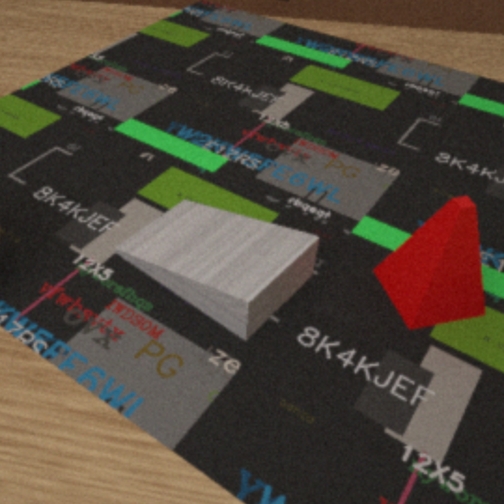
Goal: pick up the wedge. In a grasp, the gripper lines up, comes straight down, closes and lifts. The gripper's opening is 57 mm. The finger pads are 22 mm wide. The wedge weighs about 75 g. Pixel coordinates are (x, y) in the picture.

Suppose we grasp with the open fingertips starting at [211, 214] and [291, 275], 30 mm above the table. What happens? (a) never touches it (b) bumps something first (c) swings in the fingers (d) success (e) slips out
a
